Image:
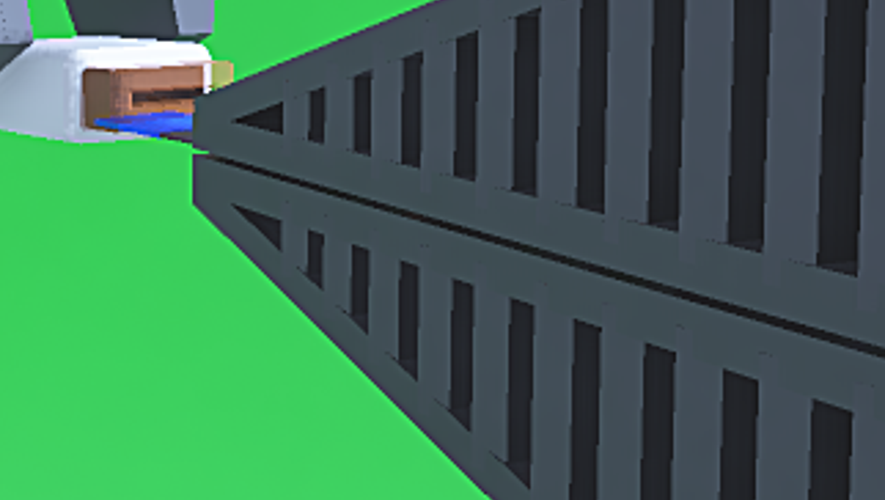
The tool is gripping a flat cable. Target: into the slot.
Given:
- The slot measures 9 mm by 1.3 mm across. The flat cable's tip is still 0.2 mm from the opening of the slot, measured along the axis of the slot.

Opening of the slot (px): (175, 97)
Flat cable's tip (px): (134, 117)
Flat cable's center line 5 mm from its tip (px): (166, 124)
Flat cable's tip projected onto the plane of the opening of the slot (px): (133, 117)
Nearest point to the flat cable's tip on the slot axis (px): (176, 97)
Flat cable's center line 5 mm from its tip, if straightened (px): (165, 122)
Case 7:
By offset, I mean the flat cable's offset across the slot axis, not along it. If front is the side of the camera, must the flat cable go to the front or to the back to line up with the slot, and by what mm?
To the back, 4.3 mm.
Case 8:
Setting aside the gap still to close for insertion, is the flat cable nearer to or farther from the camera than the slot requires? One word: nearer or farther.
nearer
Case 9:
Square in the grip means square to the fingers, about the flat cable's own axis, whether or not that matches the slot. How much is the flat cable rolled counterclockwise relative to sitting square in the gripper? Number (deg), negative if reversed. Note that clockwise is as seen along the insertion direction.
1
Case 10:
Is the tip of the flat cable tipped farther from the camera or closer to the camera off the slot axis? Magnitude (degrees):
Closer, 1°
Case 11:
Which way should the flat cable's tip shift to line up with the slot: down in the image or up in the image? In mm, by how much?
Up, 2.3 mm
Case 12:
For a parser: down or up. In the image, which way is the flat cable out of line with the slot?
down
